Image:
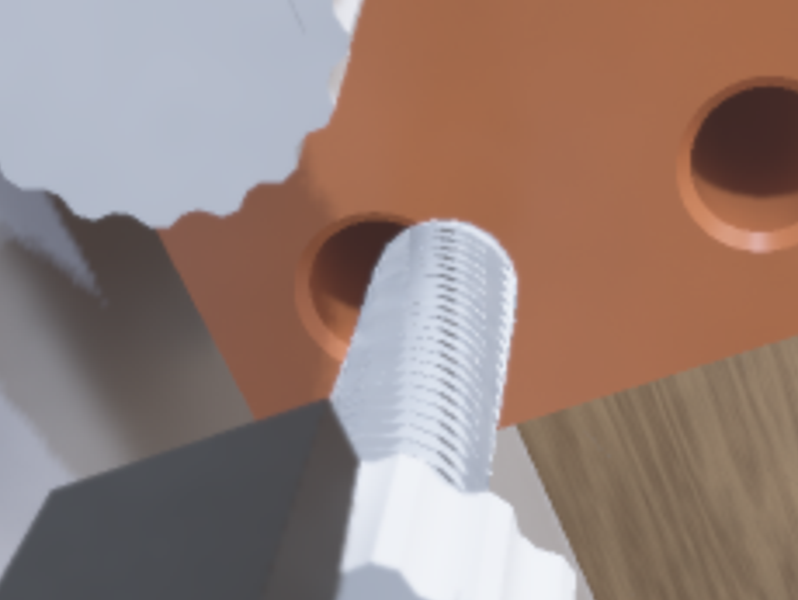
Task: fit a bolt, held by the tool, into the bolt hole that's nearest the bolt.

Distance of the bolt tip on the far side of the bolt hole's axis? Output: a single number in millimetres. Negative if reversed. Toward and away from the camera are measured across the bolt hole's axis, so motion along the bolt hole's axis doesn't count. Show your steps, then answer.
Tip at (447, 287), bolt hole at (380, 294)
Gap along the axis ≈ 15.0 mm
Pushed straight in, it lands at (452, 243)
Its miss has a component of 64.6 px closer to the camera
Scale that way ≈ 6.47 px/mm
Offset = 64.6 / 6.47 = 10.0 mm
Answer: -10.0
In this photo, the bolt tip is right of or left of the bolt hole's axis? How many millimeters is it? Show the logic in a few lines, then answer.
Tip at (447, 287), bolt hole at (380, 294)
Gap along the axis ≈ 15.0 mm
Pushed straight in, it lands at (452, 243)
Its miss has a component of 63.1 px right
Scale that way ≈ 7.01 px/mm
Offset = 63.1 / 7.01 = 9.0 mm
Answer: 9.0 mm right
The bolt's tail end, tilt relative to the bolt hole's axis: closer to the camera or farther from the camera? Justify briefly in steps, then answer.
Tip at (447, 287)
50 mm back along its center line: (408, 438)
If it were straight, that would be at (423, 471)
The difference has a component of 28.5 px closer to the camera
At about 7.61 px/mm, that's 28.5 / 7.61 = 3.7 mm
Its tail end leans asin(3.7 / 50) = 4° that way, so its tip points farther from the camera
Answer: Closer
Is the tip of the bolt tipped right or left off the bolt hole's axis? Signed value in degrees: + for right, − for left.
3
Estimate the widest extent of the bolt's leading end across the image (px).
134
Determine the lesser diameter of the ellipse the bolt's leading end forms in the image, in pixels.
124
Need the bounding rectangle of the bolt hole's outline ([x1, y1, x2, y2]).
[307, 225, 453, 360]
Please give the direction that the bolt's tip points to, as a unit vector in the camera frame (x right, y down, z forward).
[0.01, -0.55, 0.84]
